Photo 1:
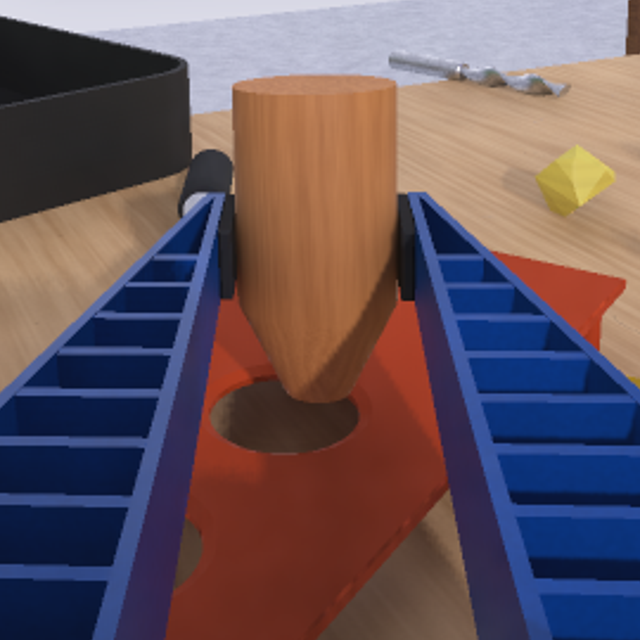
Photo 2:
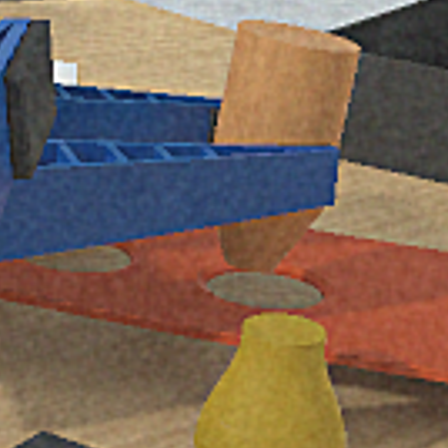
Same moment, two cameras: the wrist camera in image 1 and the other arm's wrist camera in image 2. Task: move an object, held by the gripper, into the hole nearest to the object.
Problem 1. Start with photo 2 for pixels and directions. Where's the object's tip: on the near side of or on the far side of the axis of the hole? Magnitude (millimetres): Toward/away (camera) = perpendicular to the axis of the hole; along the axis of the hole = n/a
near side, 7.7 mm
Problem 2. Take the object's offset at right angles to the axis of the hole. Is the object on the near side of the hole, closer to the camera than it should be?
Yes
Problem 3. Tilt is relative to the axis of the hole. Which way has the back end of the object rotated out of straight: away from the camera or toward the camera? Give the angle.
Away from the camera, 3°
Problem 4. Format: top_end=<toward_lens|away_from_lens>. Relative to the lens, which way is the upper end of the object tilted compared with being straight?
top_end=away_from_lens
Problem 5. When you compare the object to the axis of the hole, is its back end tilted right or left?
right
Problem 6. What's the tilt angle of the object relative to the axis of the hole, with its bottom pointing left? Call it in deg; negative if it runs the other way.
5
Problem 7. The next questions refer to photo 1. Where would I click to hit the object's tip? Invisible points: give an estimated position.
[318, 389]
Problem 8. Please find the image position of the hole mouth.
[284, 405]
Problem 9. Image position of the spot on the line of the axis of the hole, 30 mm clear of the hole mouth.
[280, 234]
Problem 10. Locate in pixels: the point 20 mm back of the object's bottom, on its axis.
[316, 265]
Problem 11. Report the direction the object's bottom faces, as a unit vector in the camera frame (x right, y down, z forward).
[0.03, 0.99, 0.16]
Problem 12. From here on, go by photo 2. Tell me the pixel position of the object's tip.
[249, 263]
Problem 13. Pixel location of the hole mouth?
[265, 283]
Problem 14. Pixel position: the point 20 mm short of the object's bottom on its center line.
[269, 171]
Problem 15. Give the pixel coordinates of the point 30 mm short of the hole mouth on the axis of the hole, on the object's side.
[281, 146]
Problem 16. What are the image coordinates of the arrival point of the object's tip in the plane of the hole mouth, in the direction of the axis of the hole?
[245, 294]
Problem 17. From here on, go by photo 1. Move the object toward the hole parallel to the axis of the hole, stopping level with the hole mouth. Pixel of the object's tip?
[319, 427]
